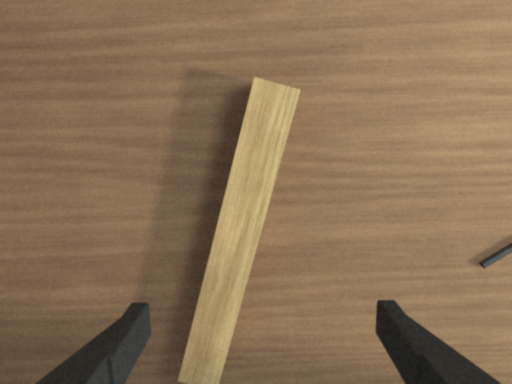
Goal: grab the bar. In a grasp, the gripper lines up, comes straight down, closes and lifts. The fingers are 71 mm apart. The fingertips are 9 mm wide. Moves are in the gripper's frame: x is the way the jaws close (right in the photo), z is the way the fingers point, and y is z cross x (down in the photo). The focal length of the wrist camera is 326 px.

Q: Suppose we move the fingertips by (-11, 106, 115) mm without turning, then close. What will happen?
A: A finger hits the bar on the way in.

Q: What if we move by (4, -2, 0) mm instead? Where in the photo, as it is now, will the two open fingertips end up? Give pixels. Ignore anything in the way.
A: (163, 312) and (389, 310)

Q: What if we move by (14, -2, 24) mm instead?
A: (207, 278) and (391, 276)
